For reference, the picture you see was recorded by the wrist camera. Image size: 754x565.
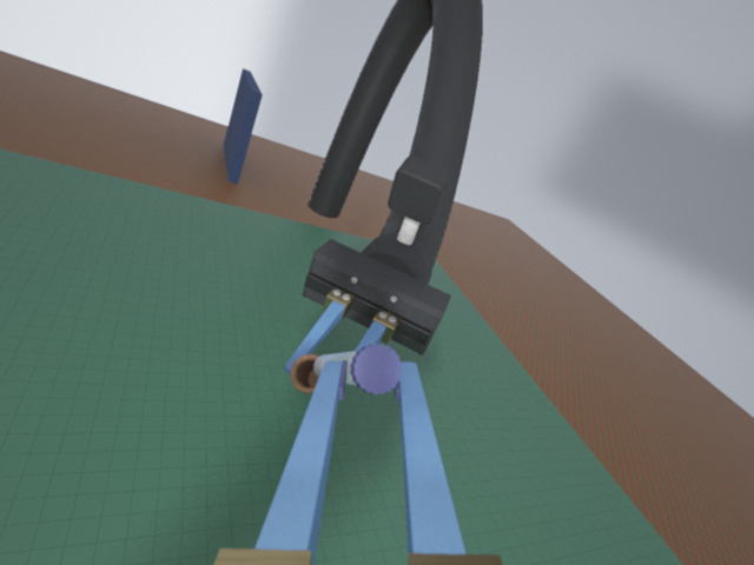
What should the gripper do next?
Tilt the held test tube's tail end 17° left and 6° up in the image, pivoting on its tip. Move the held test tube 9.0 mm left and 3.3 mm down in the image. Then slide it straight in.
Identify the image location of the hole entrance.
(309, 373)
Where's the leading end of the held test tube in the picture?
(325, 366)
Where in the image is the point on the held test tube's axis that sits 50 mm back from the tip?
(344, 367)
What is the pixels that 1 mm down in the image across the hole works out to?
1.8
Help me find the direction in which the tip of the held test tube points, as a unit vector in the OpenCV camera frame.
[-0.29, 0.18, 0.94]
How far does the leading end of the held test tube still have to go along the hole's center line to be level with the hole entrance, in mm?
Unclear from nearly end-on: probably 0 to 19 mm. A look from the side would settle it.
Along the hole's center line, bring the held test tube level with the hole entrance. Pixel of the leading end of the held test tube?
(325, 367)
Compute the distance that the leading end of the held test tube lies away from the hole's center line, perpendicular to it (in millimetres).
9.6 mm
